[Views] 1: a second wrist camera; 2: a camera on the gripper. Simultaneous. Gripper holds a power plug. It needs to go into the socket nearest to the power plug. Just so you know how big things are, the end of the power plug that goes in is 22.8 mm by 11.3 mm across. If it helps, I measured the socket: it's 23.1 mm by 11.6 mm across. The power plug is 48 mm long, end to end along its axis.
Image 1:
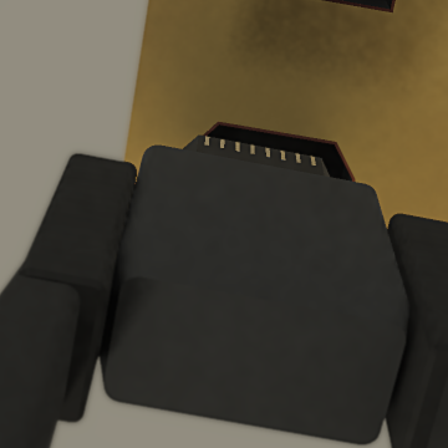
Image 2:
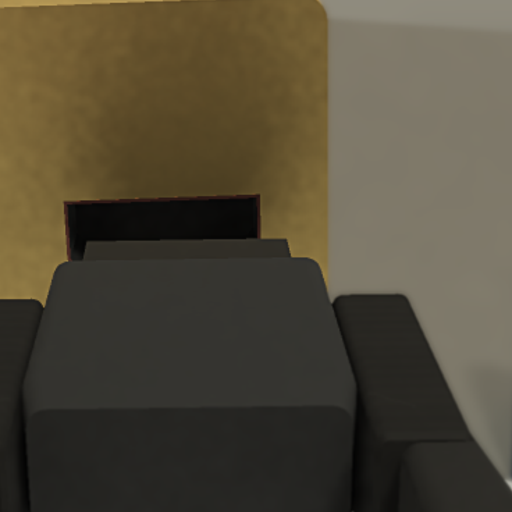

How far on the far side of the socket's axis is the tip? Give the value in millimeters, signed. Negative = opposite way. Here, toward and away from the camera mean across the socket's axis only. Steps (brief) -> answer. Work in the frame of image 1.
Image 1: tip at (251, 186), socket at (269, 173)
Image 2: tip at (187, 286), socket at (163, 246)
Let g be the gap along the axis, d the offset away from image 1's camera, and s the offset to the right in image 1
s ≈ -2.4 mm
In image 1 it looks 1.5 mm out along the axis: 0.33 g + 0.94 d + 0.02 s = 1.5
In image 2 it looks 4.5 mm out along the axis: 0.31 g - 0.91 d + 0.27 s = 4.5
Solving: g = 10.6 mm, d = -2.1 mm
Final answer: -2.1
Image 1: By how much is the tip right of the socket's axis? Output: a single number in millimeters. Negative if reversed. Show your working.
Tip at (251, 186), socket at (269, 173)
Gap along the axis ≈ 10.7 mm
Pushed straight in, it lands at (251, 160)
Its miss has a component of 17.6 px left
Scale that way ≈ 7.24 px/mm
Offset = 17.6 / 7.24 = 2.4 mm
Final answer: -2.4
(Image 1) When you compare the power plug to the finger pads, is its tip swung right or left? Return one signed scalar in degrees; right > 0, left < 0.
0
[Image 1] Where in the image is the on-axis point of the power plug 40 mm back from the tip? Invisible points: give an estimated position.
(252, 325)
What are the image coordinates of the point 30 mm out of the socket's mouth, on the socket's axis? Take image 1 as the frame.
(273, 260)
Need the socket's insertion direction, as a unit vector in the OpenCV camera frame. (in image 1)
[0.01, -0.34, 0.94]
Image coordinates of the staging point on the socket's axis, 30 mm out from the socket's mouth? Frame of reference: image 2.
(160, 336)
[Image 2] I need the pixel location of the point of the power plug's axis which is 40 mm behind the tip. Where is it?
(189, 438)
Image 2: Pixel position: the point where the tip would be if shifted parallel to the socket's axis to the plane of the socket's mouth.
(187, 257)
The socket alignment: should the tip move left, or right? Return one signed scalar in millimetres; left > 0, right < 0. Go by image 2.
2.9
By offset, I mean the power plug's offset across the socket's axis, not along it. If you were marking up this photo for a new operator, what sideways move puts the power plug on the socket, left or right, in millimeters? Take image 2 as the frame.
Left, 2.9 mm
